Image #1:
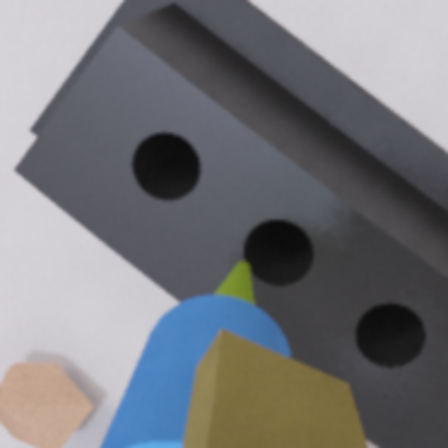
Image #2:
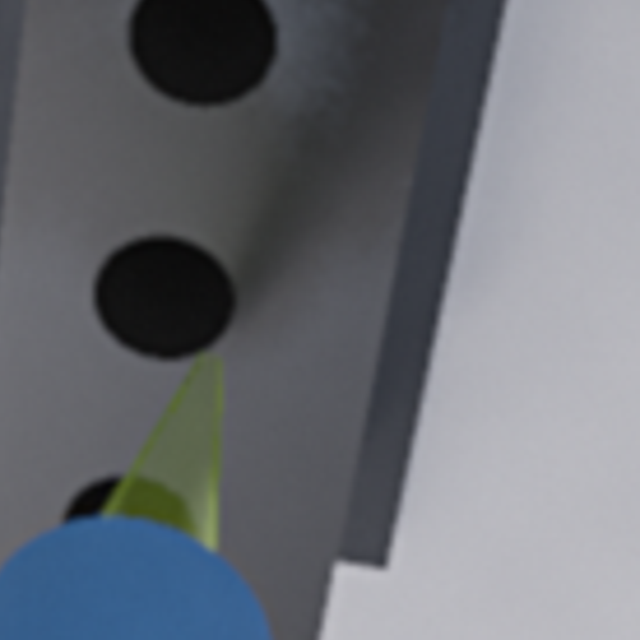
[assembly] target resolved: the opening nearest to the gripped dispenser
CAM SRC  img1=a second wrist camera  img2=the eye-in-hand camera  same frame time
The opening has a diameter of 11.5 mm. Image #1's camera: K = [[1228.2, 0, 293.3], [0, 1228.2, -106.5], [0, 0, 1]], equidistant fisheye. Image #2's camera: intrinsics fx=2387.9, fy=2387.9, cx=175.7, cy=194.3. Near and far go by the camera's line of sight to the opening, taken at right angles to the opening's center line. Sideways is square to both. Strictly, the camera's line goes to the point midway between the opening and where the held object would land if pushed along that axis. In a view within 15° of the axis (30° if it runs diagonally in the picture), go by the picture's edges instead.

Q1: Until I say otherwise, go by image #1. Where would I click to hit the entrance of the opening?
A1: (278, 252)
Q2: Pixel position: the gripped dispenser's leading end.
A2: (242, 268)
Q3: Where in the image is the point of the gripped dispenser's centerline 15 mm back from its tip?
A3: (234, 298)
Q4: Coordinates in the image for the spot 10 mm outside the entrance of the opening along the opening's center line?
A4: (269, 271)
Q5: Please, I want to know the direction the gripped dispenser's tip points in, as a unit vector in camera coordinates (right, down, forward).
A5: [0.04, 0.00, 1.00]
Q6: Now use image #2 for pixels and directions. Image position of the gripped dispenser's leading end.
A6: (209, 365)
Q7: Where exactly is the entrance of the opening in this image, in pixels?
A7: (163, 298)
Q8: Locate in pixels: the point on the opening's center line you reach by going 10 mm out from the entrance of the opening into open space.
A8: (150, 362)
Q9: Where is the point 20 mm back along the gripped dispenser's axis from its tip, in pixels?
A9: (172, 488)
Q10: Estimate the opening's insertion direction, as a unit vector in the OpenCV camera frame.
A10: [0.10, -0.44, 0.89]
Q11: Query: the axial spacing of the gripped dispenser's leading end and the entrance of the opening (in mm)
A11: 4
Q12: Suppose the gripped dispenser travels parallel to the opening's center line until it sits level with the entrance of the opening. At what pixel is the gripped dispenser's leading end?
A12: (213, 341)
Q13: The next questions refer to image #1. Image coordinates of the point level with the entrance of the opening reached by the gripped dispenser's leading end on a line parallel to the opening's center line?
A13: (246, 261)
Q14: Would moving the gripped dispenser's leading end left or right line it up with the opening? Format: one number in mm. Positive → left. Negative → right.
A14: -4
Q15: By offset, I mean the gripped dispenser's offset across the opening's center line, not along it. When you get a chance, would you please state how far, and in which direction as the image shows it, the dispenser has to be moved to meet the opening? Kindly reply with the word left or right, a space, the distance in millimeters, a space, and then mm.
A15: right 4 mm
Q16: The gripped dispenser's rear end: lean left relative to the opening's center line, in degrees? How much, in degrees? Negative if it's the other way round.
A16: -4.6
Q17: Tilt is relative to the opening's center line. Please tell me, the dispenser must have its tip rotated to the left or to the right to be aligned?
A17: To the right.
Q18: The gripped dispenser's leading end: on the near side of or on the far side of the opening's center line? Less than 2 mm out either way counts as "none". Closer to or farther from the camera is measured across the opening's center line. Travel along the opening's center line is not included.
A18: far side
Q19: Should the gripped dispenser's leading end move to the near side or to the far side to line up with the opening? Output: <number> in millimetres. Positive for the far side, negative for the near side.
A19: -4
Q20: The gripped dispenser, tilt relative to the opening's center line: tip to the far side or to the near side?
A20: far side
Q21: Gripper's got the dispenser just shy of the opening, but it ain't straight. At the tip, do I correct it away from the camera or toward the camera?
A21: Toward
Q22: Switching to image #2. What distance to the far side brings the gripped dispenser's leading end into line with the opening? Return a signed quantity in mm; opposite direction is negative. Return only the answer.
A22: -3
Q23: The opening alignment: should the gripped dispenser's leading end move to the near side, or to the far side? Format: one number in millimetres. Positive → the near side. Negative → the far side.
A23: 3
